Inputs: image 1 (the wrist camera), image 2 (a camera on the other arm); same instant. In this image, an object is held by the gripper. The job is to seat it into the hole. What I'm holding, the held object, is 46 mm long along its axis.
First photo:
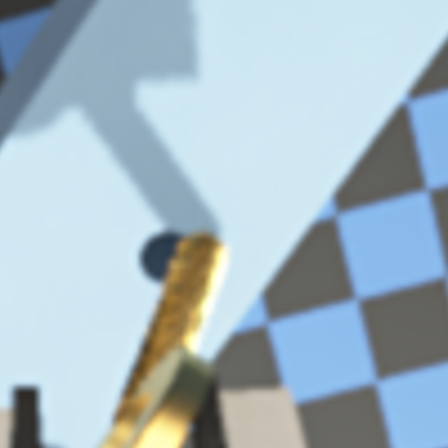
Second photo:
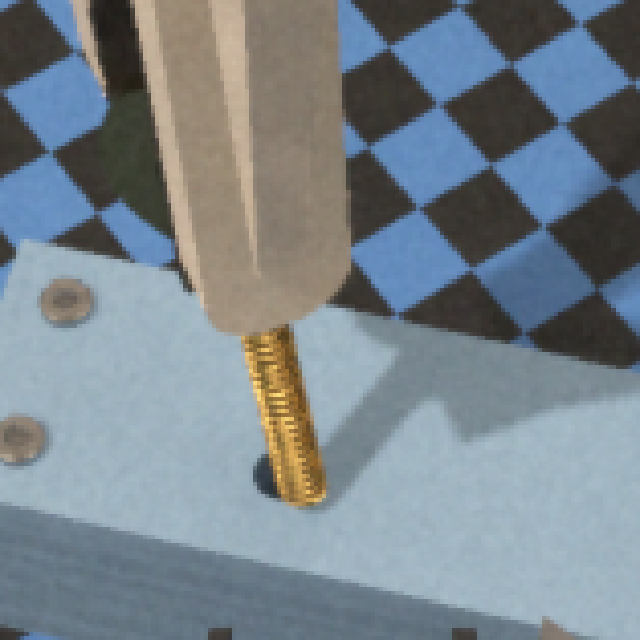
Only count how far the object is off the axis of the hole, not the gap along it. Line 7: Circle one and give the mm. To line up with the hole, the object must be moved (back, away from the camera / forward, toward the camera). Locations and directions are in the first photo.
Back, away from the camera, 0.6 mm

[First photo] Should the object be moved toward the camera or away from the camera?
away from the camera

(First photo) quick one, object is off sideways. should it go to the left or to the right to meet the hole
to the left

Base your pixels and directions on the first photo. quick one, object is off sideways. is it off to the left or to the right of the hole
to the right

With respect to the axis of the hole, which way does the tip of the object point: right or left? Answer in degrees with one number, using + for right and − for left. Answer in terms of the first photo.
11

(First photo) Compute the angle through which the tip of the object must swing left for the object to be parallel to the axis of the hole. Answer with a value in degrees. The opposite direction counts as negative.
11

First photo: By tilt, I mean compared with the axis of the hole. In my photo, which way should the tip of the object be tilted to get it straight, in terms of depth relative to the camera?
Away from the camera

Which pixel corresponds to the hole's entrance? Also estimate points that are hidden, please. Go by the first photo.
(167, 258)

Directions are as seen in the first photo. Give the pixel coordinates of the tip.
(202, 252)

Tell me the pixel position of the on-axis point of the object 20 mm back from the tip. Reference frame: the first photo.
(164, 353)

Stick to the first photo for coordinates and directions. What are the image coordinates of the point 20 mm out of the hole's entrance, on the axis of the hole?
(176, 342)

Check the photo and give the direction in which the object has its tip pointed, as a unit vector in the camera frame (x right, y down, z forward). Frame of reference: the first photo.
[0.23, -0.49, 0.84]

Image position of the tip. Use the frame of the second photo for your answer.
(303, 490)

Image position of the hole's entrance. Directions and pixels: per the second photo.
(281, 474)

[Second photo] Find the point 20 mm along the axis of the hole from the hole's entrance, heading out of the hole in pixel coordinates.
(274, 346)

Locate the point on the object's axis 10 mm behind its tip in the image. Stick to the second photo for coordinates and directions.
(285, 413)

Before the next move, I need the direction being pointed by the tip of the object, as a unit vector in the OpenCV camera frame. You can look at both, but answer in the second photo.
[0.13, 0.53, 0.84]

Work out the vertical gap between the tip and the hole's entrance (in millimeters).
1.7

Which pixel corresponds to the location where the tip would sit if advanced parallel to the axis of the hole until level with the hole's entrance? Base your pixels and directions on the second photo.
(304, 499)

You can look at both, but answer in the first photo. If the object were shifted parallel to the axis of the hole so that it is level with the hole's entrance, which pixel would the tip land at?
(202, 246)

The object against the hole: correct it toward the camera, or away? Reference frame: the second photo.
away

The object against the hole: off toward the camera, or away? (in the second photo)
toward the camera

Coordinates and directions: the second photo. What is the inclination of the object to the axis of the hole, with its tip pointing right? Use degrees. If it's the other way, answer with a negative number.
7

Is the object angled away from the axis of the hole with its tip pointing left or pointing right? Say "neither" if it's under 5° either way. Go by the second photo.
right

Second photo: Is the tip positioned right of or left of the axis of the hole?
right
